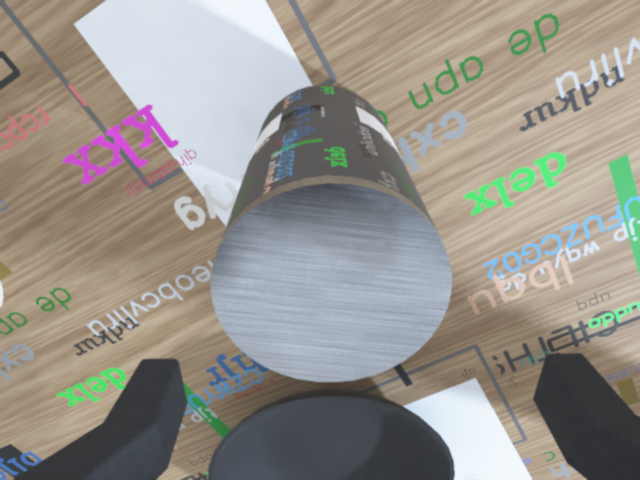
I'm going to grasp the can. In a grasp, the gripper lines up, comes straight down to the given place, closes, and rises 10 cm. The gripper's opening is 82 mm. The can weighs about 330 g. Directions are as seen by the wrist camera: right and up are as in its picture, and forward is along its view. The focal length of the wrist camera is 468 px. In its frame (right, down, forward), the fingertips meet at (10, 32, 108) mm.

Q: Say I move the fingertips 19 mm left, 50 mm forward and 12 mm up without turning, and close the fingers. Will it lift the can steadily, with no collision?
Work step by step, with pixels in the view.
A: Open fingertips: (169, 301) and (412, 298)
Their height above the table: 99 mm
Way in: a finger hits the can at (431, 325).
Answer: No.
